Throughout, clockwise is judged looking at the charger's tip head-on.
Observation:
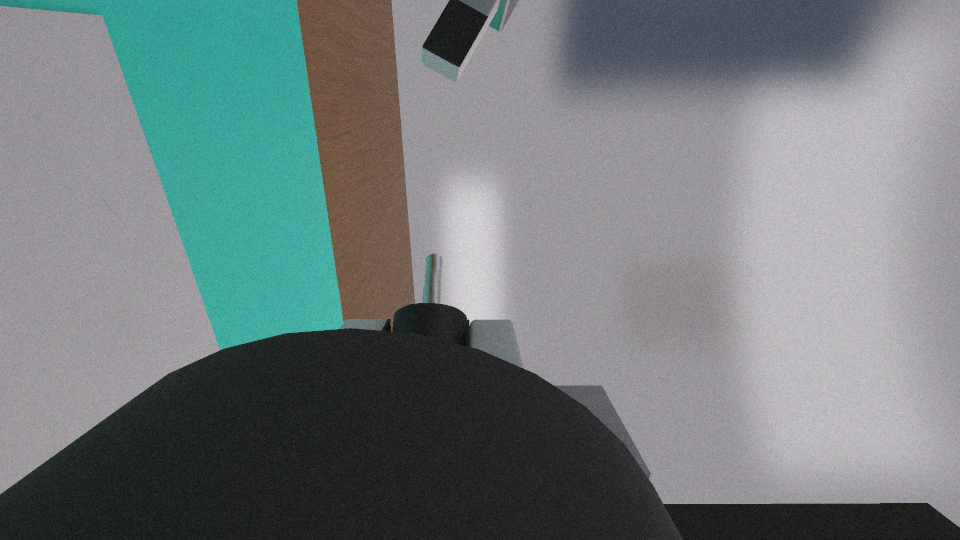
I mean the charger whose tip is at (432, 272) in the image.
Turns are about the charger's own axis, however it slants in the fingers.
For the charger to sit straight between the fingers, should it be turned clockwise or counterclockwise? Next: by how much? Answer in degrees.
clockwise, 8 degrees
